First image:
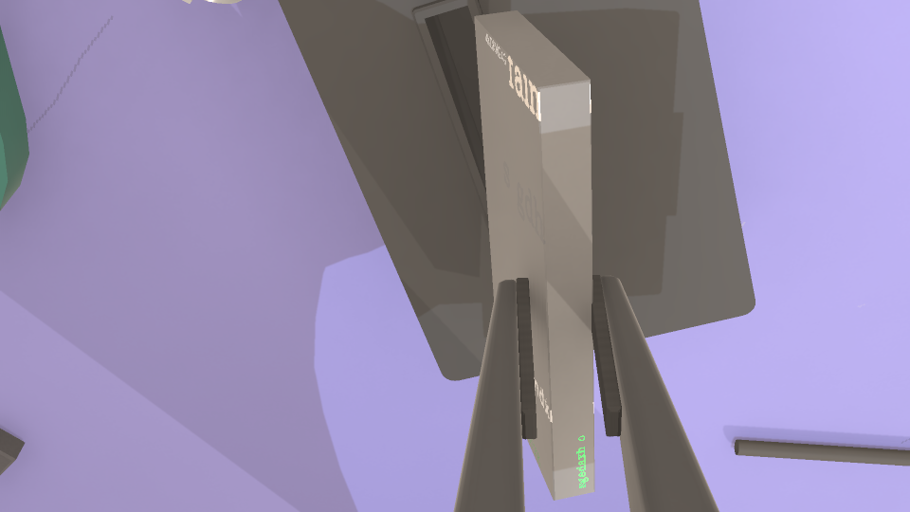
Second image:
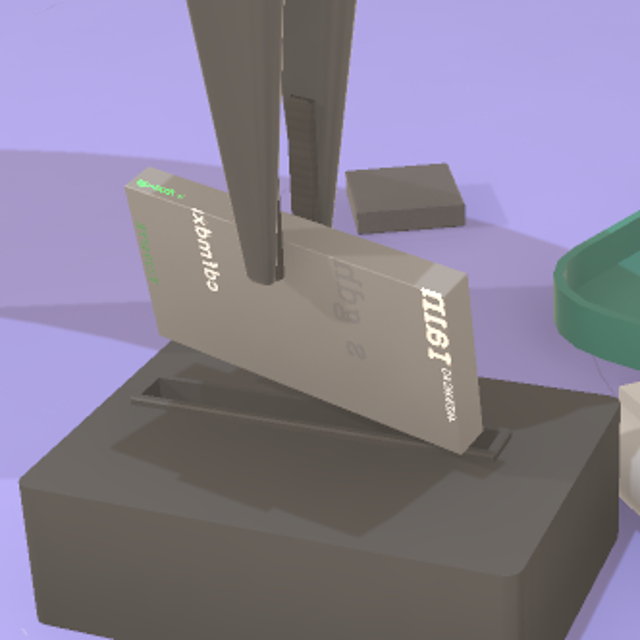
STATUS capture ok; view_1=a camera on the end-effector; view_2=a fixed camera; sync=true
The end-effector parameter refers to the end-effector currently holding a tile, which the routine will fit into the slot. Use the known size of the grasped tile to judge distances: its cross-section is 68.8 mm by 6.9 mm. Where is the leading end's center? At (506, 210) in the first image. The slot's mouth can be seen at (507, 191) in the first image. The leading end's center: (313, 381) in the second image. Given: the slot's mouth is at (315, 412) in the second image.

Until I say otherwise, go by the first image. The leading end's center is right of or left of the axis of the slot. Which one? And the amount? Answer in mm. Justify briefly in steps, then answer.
Leading end at (506, 210), slot at (507, 191)
Gap along the axis ≈ 6.3 mm
Pushed straight in, it lands at (506, 191)
Its miss has a component of 0.7 px left
Scale that way ≈ 5.61 px/mm
Offset = 0.7 / 5.61 = 0.1 mm
Answer: left, 0.1 mm
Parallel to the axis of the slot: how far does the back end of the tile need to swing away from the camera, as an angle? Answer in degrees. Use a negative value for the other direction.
5
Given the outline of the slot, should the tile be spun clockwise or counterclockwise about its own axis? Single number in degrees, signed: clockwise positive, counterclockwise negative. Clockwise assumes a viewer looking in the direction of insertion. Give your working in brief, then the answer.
Across its leading end, its midline runs from (487, 213) to (526, 206)
Matched to the slot, that would run from (488, 217) to (525, 202)
So it's rolled about 14° clockwise
Answer: -14
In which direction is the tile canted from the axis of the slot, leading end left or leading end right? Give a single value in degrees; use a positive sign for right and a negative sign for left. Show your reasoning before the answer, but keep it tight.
Leading end at (506, 210)
30 mm back along its center line: (558, 296)
If it were straight, that would be at (510, 316)
The difference has a component of 48.7 px right
At about 6.8 px/mm, that's 48.7 / 6.8 = 7.2 mm
Its back end leans asin(7.2 / 30) = 14° that way, so its leading end points left
Answer: -14
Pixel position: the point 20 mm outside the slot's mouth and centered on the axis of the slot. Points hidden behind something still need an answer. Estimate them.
(509, 254)
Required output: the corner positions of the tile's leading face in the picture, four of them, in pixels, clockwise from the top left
(473, 15), (516, 9), (533, 367), (498, 374)
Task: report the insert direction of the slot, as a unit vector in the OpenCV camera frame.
[0.02, -0.57, 0.82]
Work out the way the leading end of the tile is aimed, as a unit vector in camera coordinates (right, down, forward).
[-0.21, -0.47, 0.86]
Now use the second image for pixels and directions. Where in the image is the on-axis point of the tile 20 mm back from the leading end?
(299, 297)
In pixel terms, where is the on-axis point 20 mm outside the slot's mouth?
(309, 314)
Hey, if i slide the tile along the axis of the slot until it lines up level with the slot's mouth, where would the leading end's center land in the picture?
(315, 411)
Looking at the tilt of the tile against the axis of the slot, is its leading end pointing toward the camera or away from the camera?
away
